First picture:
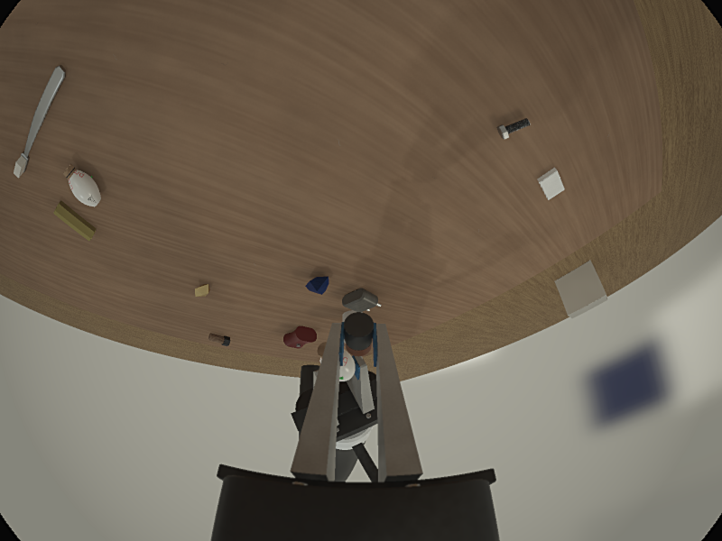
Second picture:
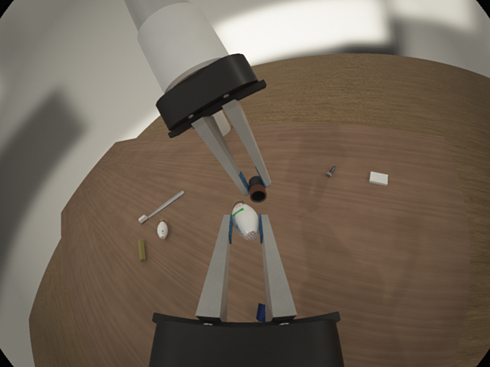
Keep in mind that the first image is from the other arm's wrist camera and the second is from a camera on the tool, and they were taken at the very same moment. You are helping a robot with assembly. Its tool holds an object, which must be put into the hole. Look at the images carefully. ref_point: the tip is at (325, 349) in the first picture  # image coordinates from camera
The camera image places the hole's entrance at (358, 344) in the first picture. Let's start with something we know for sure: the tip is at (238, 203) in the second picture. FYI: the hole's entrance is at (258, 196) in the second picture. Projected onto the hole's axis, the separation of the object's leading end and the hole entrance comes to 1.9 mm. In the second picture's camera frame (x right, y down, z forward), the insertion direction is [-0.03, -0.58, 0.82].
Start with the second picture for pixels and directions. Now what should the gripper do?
Swing the object's tail end 13.8 degrees left and 5.0 degrees to the far side, pivoting on its tip. Shift the object 19.8 mm right and 5.4 mm to the near side. Then slide it straight in.
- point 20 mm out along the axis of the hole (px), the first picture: (358, 357)
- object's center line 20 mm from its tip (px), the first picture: (335, 361)
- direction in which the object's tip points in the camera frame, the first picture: [-0.24, -0.65, -0.72]
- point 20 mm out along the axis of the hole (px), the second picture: (260, 211)
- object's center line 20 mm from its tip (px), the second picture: (243, 216)
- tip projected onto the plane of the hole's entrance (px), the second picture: (238, 202)
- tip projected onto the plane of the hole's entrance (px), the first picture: (324, 347)
